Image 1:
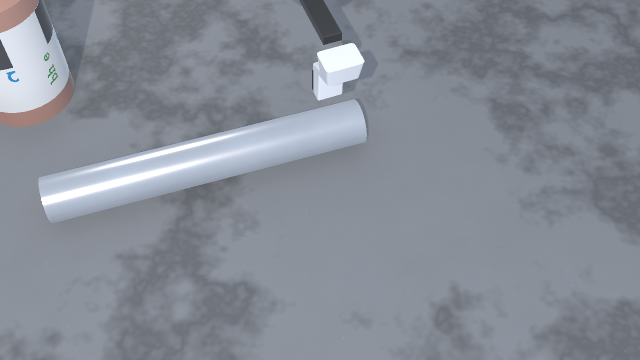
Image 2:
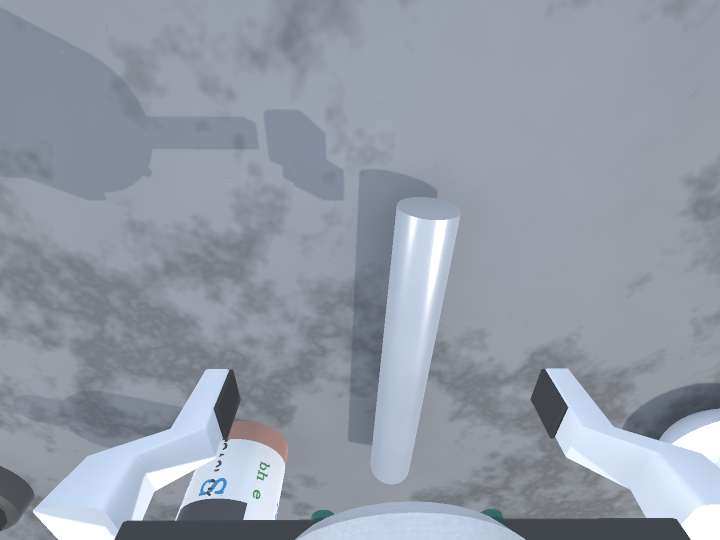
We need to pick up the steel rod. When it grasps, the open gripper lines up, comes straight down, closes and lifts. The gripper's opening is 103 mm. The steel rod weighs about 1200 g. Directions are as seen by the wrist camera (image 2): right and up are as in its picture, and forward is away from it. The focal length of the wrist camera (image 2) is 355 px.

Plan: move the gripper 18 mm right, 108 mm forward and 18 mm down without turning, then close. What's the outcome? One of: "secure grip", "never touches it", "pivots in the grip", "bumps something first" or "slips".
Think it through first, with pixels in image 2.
Open fingertips: [323, 359] and [481, 358]
Their height above the table: 7 mm
Way in: clear.
The fingers overlap it by 24 mm from their tips.
Width at the pads: 30 mm
Once gripped, the pads press on it head-on.
Weight: about 1200 g
Center of mass: [404, 367], 1 mm horizontally from the middle of where it's gripped
The pads can hold that.
Answer: secure grip
